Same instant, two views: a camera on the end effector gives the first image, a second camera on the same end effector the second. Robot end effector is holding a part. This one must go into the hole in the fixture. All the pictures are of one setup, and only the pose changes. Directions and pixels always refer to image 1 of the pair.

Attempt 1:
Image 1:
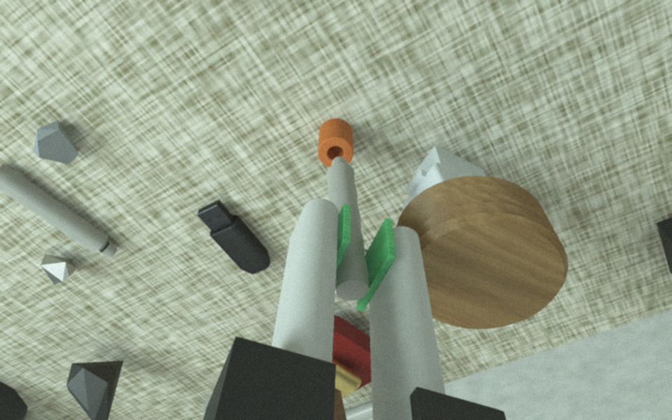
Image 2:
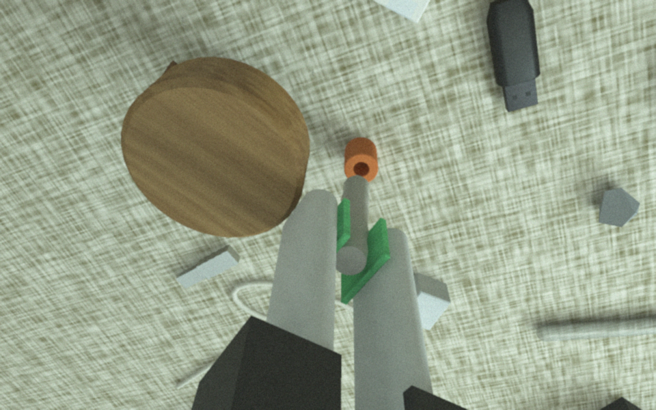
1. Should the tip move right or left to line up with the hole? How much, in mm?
Left, 1.4 mm
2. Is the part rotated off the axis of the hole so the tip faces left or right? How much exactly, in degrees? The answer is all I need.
Left, 4 degrees
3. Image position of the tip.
(339, 161)
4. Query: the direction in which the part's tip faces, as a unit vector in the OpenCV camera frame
[-0.06, -0.68, 0.73]

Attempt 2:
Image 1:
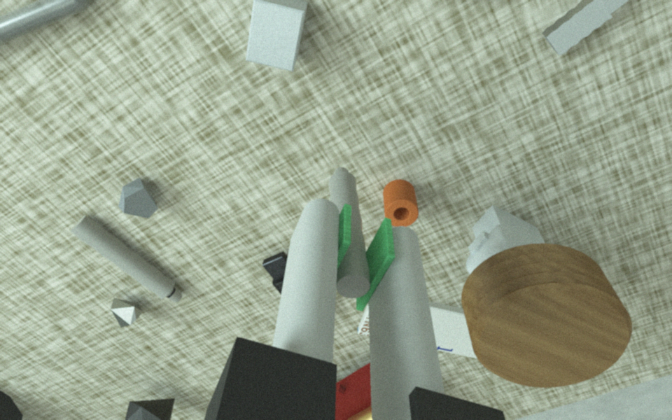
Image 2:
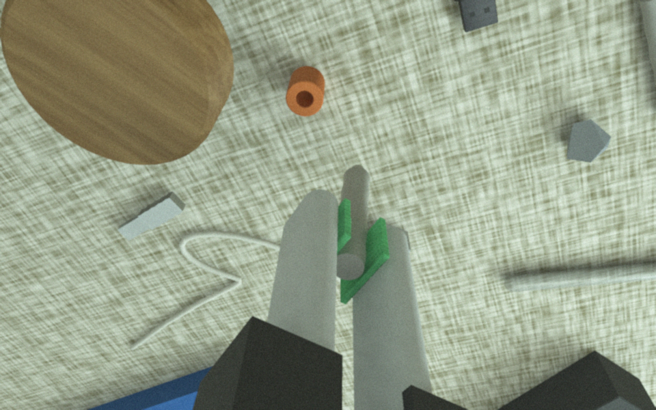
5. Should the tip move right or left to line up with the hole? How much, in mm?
Right, 23.7 mm
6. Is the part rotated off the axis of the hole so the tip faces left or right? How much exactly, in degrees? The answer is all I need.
Left, 4 degrees
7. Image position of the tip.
(341, 172)
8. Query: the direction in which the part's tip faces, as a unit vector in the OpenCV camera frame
[-0.05, -0.59, 0.80]

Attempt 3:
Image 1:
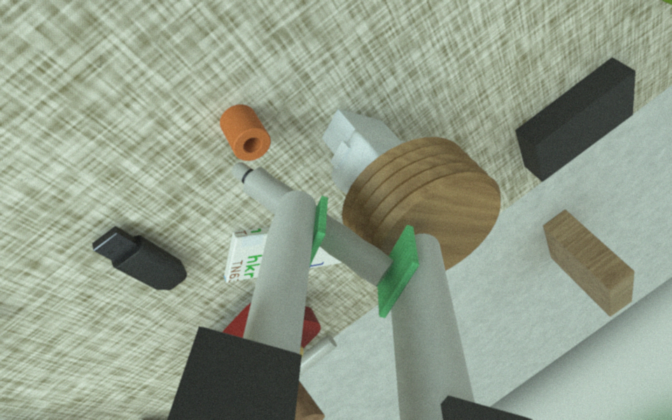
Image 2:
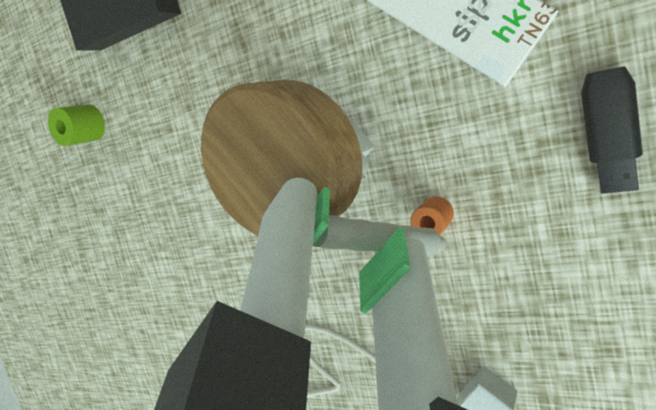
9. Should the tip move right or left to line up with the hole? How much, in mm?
Right, 8.8 mm
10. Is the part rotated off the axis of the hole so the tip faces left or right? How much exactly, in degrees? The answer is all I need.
Left, 24 degrees
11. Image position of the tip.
(236, 167)
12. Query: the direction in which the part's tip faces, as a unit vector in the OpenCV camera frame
[-0.80, -0.55, 0.25]

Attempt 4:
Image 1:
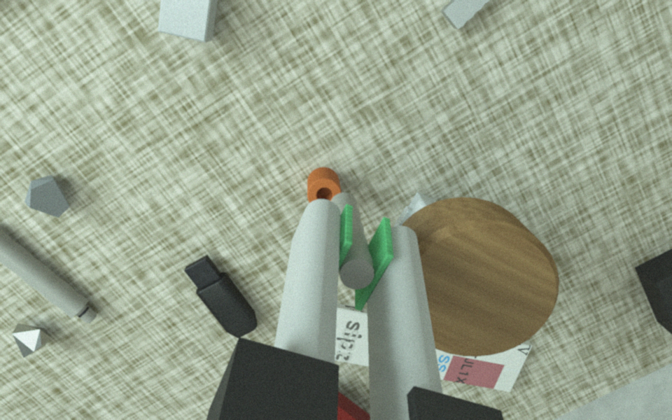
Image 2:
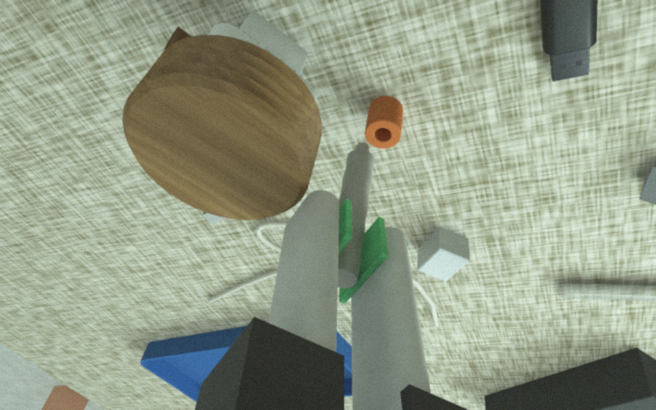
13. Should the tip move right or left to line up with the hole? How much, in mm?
Left, 7.0 mm
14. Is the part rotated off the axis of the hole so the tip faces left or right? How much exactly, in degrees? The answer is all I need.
0 degrees
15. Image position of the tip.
(342, 198)
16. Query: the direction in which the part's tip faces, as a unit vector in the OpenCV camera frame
[-0.06, -0.36, 0.93]

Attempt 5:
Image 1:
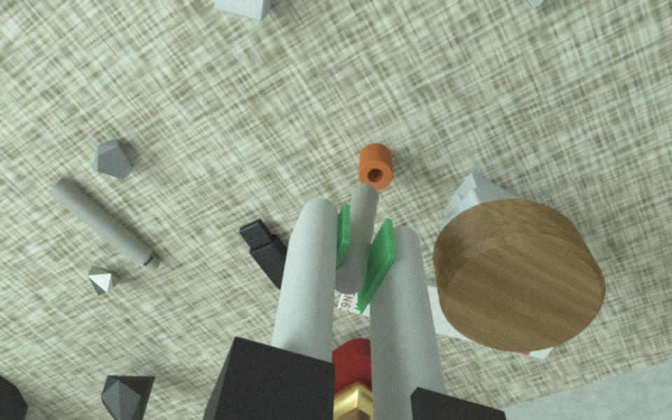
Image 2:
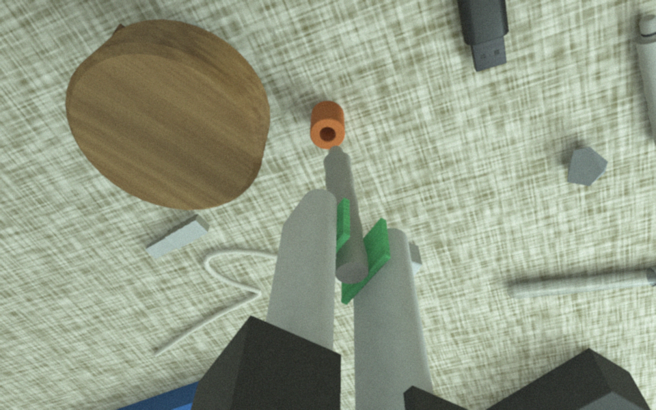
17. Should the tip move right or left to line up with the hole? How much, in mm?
Right, 3.4 mm
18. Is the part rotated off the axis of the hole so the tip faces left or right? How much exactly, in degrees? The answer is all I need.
Right, 5 degrees
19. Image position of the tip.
(367, 188)
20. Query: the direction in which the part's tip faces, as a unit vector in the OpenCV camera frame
[0.15, -0.46, 0.88]
